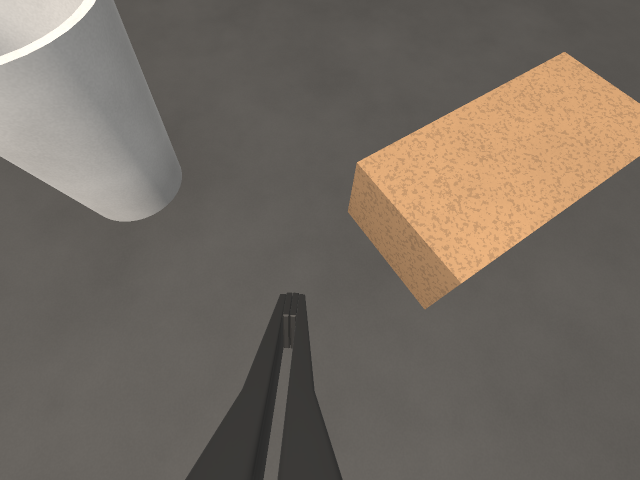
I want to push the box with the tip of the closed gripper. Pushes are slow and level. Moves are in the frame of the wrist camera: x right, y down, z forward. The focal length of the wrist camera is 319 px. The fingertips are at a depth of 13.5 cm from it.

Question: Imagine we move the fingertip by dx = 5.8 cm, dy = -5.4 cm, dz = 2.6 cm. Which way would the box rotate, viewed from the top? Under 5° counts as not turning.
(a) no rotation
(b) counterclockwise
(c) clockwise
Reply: c
